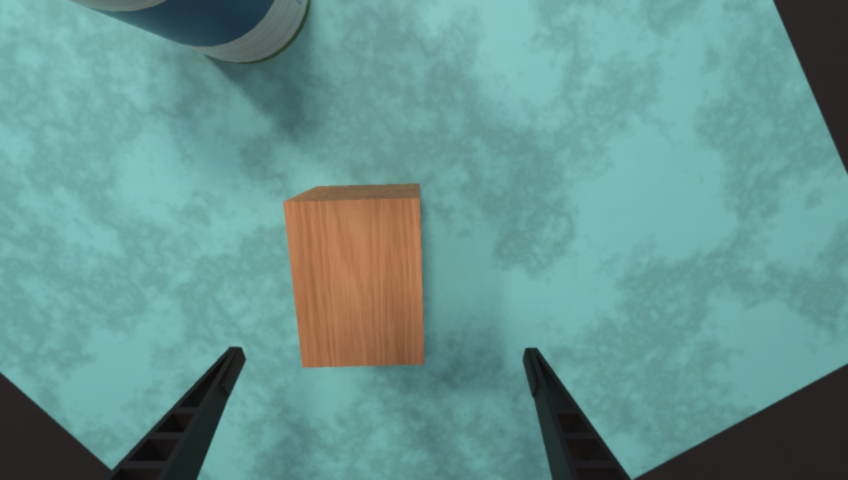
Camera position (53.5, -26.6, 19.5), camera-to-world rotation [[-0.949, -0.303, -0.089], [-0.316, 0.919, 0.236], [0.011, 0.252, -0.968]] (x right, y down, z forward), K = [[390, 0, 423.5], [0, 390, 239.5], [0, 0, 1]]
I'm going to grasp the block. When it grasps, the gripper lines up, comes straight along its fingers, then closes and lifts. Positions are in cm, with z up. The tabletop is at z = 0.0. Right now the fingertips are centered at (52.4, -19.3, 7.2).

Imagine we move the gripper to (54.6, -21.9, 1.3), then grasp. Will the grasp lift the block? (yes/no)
yes

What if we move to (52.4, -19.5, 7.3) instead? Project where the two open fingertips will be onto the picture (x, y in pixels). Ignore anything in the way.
(244, 348) and (526, 349)

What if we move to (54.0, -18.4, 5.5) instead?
(217, 338) and (466, 338)

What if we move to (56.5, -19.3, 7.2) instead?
(124, 319) and (412, 320)

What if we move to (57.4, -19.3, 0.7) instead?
(200, 255) and (397, 257)
